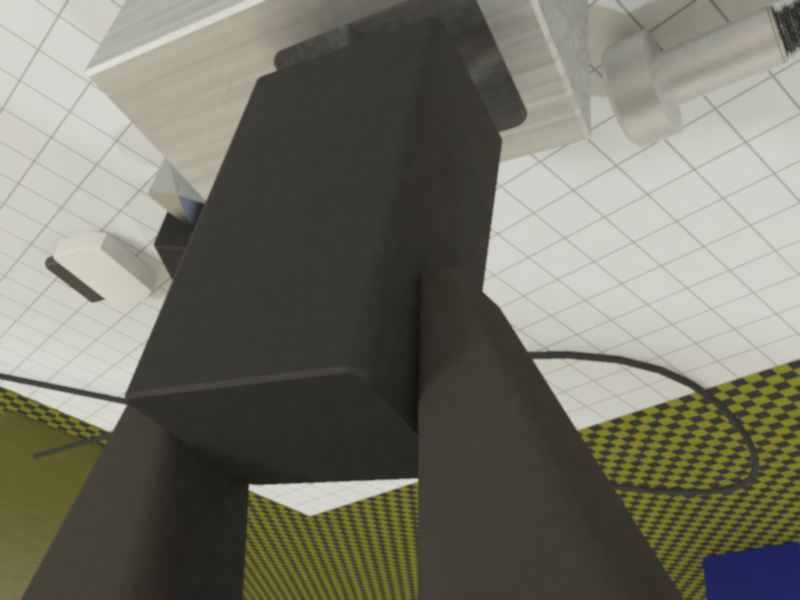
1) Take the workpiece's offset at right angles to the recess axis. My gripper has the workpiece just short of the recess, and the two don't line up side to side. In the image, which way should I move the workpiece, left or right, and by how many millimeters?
Right, 2 mm
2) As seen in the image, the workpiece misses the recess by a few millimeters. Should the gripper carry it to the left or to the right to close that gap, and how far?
To the right, 2 mm
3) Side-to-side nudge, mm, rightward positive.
2 mm
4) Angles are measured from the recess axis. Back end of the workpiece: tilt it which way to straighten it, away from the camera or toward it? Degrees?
Toward the camera, 1.6°
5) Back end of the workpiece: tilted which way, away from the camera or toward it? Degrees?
Away from the camera, 1.6°
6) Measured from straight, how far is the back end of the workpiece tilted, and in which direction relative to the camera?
1.6°, away from the camera
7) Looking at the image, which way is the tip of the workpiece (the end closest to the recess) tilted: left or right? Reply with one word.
right
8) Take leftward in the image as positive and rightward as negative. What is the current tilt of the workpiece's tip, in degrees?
-1.8°
